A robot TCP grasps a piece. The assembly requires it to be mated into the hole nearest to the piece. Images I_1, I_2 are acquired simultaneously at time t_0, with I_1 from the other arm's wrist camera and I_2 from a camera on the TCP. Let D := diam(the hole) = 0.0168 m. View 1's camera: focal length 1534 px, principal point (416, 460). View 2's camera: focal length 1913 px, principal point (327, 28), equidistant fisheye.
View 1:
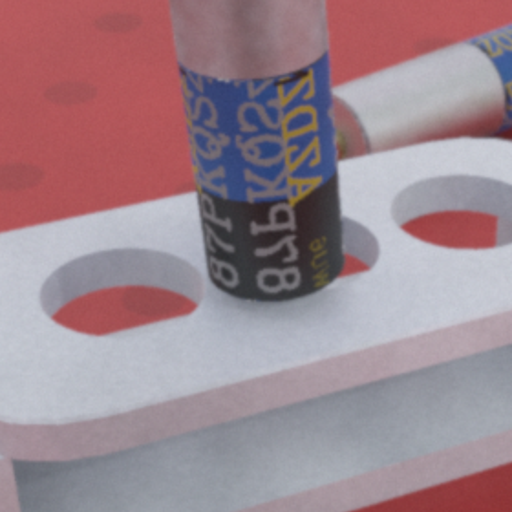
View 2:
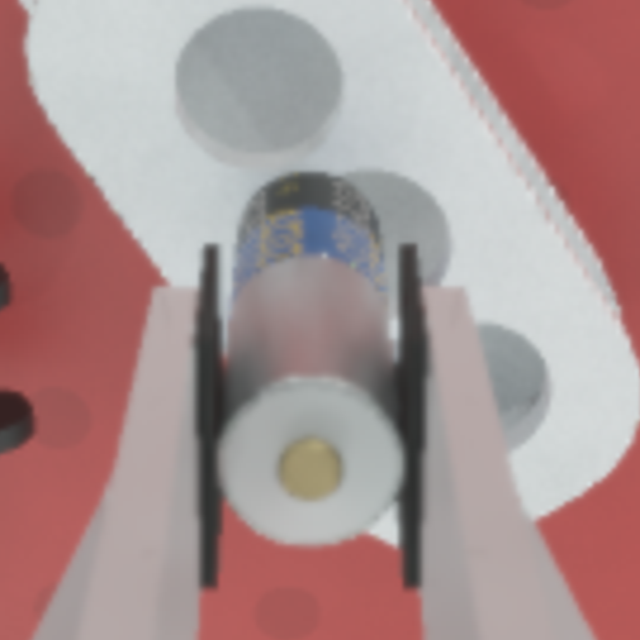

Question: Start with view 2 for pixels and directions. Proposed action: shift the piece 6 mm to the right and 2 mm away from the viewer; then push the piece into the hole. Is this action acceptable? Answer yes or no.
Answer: No. Tilt the piece's rear end 4° away from the viewer, pivoting on its tip. Then make that move, and slide it straight in.
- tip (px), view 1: (276, 267)
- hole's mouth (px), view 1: (301, 249)
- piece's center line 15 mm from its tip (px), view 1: (262, 135)
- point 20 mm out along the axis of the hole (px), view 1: (298, 74)
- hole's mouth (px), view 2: (368, 247)
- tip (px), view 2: (308, 238)
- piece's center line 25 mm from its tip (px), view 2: (309, 336)
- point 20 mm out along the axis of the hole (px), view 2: (376, 338)
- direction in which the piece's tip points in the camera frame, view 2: [-0.01, -0.24, 0.97]
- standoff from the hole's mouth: 1 mm
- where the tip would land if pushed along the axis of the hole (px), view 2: (308, 233)
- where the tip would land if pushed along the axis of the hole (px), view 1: (277, 277)
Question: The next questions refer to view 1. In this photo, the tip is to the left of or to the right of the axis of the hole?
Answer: left
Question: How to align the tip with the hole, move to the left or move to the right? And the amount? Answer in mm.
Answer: 3 mm right
